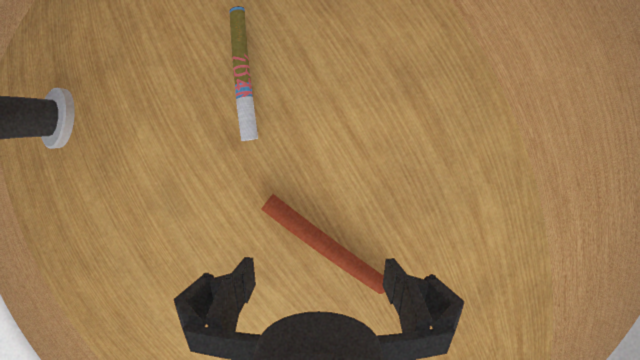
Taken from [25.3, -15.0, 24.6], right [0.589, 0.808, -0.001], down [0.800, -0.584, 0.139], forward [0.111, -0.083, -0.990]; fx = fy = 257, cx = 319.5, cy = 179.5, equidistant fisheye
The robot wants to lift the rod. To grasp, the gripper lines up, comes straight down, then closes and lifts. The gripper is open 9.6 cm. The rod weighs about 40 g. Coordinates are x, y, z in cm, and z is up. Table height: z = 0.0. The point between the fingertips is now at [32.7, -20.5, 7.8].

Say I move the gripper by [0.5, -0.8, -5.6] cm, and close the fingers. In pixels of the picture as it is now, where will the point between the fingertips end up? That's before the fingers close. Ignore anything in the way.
[315, 253]

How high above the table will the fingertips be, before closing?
2.2 cm

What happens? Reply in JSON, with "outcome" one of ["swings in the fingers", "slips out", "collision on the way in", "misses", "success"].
{"outcome": "misses"}

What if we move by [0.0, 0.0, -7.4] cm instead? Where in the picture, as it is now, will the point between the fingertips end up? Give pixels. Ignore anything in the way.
[319, 238]

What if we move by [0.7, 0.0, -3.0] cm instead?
[324, 262]

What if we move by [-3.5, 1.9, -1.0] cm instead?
[311, 219]

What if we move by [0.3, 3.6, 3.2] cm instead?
[371, 270]
